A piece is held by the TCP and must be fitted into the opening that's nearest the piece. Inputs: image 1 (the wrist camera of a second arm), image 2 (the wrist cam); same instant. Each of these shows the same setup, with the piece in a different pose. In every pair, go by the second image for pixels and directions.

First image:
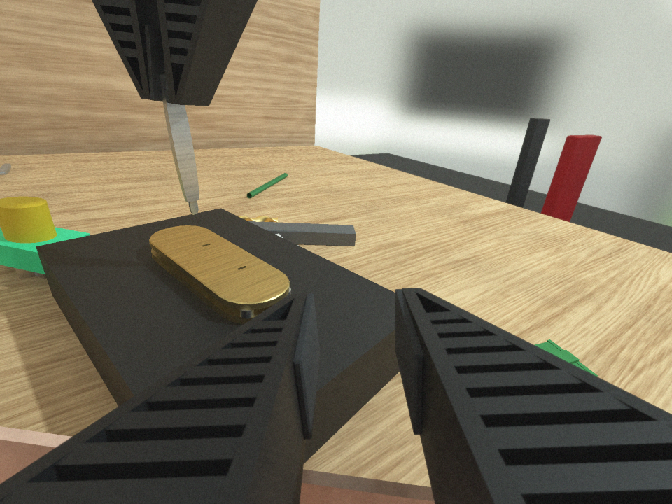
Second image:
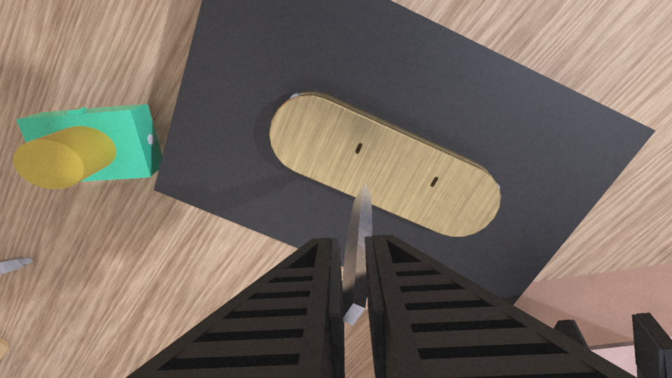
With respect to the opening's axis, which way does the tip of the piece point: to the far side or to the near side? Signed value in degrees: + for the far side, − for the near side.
-4

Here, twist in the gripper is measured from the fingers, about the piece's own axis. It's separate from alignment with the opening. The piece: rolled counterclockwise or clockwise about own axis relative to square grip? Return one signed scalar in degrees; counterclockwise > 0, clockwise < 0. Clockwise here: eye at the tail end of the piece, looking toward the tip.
-30

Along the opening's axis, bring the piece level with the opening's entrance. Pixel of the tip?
(362, 166)

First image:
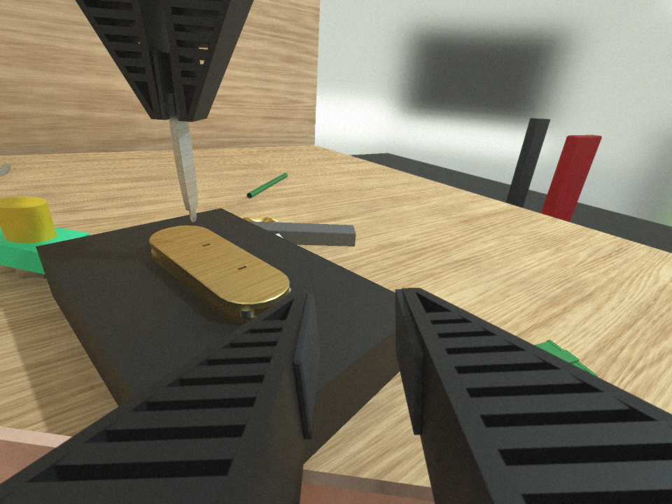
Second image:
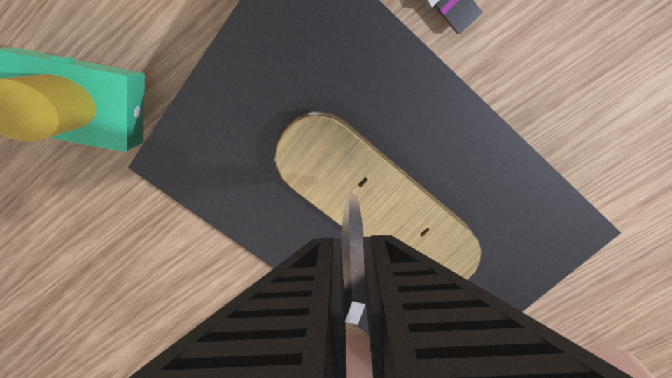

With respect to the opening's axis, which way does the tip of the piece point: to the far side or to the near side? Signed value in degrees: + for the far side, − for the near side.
-3

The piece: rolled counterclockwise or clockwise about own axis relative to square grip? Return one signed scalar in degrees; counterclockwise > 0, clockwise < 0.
-19

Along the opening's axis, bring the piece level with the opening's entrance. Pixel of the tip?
(349, 180)

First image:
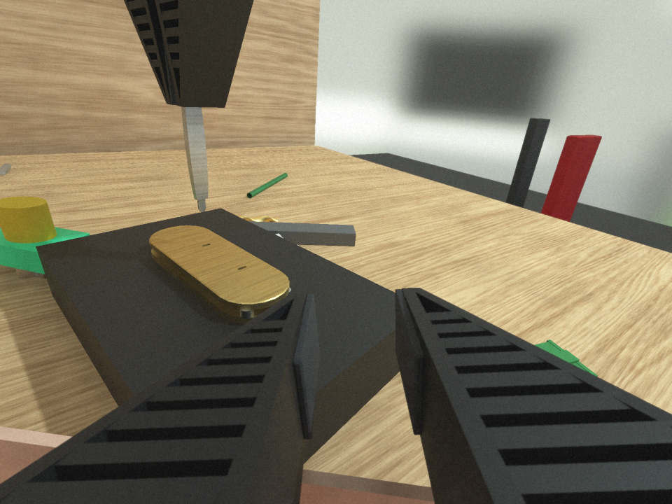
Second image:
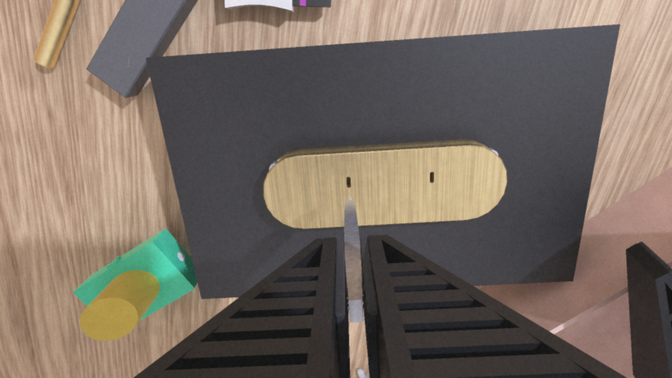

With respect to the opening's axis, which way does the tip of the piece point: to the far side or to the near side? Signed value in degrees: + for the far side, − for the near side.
0

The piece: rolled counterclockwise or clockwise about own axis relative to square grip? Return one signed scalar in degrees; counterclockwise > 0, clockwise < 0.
0

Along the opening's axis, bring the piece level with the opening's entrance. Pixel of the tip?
(348, 182)
